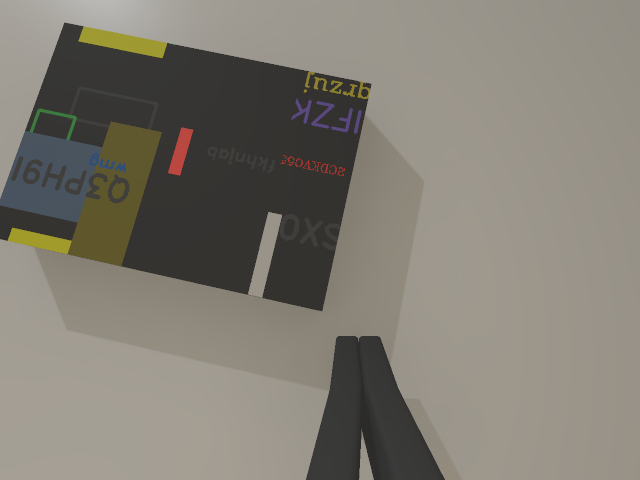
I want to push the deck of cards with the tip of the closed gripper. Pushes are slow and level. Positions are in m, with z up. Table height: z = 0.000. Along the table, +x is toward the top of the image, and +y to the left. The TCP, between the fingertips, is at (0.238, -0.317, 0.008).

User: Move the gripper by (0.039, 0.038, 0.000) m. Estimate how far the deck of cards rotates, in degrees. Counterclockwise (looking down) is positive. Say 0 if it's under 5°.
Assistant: 0
